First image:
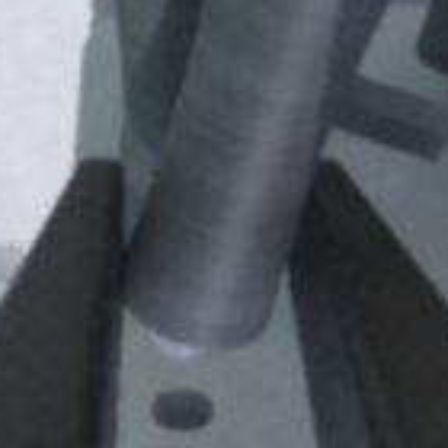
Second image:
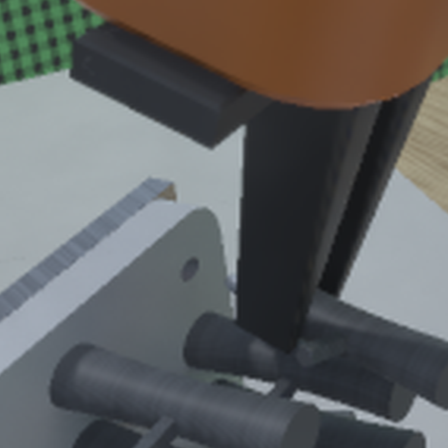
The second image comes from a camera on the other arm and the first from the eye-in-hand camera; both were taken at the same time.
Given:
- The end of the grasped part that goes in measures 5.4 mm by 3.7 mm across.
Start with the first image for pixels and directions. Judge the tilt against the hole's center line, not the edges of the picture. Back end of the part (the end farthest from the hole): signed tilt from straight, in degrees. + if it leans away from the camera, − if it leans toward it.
3°
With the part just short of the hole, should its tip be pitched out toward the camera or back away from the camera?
Back away from the camera
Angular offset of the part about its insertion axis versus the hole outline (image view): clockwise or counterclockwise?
clockwise
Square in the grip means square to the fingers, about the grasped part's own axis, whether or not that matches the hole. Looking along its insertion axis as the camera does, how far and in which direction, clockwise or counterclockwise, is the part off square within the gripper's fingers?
It's 17° clockwise off square in the fingers.
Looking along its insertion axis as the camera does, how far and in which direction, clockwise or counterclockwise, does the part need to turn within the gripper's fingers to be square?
It needs to turn 17° counterclockwise in the fingers.
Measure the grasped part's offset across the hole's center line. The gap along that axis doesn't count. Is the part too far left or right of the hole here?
left
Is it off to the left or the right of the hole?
left
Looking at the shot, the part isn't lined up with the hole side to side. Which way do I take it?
Right
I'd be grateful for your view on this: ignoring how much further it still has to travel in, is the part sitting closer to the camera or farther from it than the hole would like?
farther
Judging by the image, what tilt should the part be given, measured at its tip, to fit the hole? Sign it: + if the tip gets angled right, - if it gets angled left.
11°
